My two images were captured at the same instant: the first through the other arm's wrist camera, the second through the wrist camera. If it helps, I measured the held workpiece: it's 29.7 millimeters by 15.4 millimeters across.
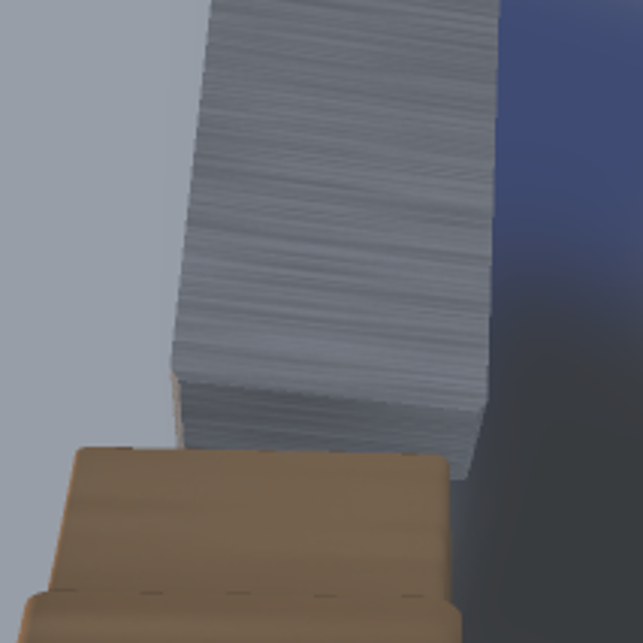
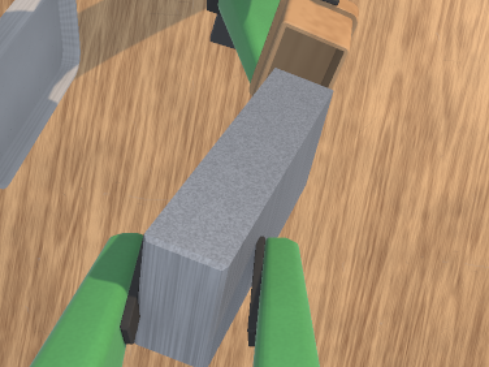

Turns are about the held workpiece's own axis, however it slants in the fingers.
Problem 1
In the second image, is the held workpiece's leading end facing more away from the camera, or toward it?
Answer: Away
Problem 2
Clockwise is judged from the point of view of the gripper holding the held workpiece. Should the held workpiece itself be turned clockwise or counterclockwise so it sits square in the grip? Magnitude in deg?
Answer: Counterclockwise, 13 degrees
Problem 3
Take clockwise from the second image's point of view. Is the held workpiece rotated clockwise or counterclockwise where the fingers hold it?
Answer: Clockwise
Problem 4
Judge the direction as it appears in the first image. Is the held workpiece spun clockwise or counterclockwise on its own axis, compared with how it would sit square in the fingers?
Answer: Counterclockwise
